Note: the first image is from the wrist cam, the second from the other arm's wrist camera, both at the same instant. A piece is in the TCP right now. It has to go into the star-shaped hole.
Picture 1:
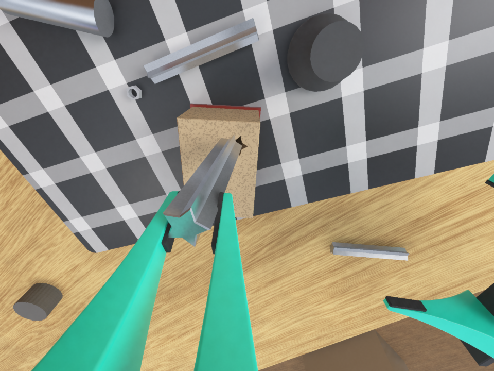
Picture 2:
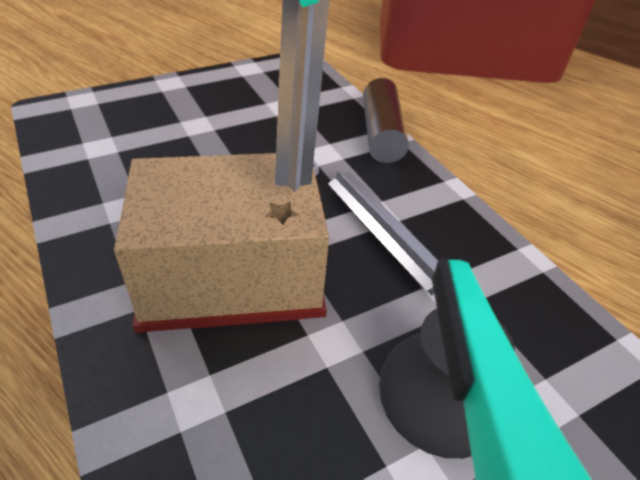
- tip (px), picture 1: (230, 144)
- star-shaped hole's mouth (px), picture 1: (236, 145)
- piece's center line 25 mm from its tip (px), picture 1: (223, 158)
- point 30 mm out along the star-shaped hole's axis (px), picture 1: (233, 163)
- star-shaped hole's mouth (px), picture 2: (281, 212)
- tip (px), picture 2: (292, 182)
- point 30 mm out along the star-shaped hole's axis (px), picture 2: (281, 146)
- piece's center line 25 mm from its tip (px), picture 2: (296, 121)
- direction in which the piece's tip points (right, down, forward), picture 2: [-0.08, 0.76, 0.65]
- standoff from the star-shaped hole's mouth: 11.8 mm
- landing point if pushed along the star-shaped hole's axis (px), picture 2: (291, 205)
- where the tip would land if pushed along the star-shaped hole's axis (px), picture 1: (232, 139)

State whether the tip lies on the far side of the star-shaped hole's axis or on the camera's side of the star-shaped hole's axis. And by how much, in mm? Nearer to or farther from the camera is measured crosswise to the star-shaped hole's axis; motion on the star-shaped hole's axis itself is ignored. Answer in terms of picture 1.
3.7 mm to the camera's side

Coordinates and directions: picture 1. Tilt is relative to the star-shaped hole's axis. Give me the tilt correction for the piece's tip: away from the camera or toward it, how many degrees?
Toward the camera, 1.7°

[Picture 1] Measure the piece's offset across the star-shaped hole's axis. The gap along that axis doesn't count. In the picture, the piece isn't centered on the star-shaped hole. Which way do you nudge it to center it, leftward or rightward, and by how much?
Rightward, 4.1 mm

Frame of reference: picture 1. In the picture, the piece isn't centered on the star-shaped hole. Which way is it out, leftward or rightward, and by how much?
Leftward, 4.1 mm

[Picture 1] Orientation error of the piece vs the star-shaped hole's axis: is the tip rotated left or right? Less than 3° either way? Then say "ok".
right

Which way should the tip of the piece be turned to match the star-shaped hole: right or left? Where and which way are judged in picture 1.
Left

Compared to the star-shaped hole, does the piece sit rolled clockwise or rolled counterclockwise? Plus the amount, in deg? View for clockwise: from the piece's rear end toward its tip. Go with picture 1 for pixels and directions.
1.2° counterclockwise
